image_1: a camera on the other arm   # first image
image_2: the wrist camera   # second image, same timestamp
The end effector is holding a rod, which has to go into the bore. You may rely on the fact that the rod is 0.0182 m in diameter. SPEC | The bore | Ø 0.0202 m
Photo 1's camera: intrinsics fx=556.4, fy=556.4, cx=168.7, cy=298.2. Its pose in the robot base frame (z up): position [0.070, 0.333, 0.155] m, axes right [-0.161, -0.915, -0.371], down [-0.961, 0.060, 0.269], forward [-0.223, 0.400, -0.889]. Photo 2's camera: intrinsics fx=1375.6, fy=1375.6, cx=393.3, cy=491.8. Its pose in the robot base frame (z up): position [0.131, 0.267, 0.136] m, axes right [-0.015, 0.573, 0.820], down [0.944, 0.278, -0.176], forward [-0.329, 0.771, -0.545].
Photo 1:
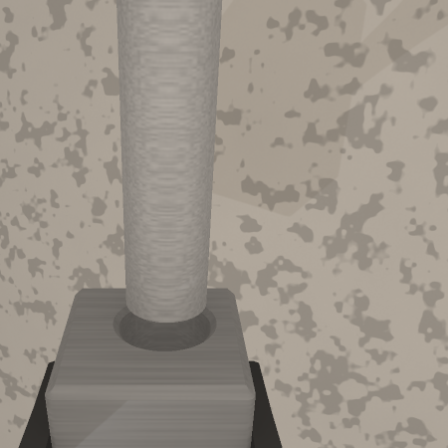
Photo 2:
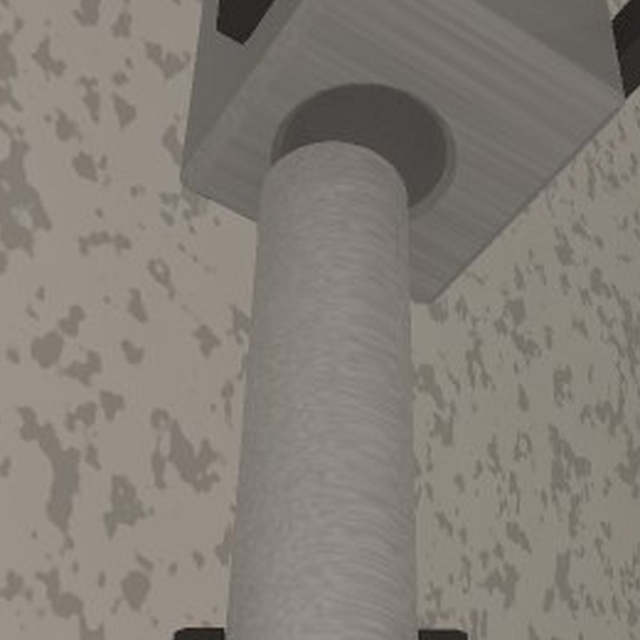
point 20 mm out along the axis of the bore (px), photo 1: (164, 236)
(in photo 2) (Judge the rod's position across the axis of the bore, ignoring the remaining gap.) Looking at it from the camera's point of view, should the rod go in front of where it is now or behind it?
front
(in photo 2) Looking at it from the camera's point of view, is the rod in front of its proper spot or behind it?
behind
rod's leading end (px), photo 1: (166, 306)
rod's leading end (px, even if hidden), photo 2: (334, 195)
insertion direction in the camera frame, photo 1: [0.00, 0.87, 0.49]
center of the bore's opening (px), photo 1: (164, 321)
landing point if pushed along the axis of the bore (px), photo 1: (166, 307)
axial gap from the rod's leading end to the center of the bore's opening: 0.3 mm
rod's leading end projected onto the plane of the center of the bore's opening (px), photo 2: (334, 193)
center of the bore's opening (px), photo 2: (364, 161)
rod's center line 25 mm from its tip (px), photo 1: (167, 201)
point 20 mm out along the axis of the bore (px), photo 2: (363, 275)
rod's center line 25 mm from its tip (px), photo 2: (330, 337)
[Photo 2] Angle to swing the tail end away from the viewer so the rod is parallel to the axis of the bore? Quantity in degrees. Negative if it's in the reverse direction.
1
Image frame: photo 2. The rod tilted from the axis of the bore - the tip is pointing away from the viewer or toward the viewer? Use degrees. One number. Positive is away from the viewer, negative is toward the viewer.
1
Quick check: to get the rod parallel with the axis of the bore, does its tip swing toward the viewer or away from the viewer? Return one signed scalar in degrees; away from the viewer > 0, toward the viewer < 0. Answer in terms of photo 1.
-1
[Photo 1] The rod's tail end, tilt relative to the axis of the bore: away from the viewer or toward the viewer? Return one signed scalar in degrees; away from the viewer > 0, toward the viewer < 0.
-1
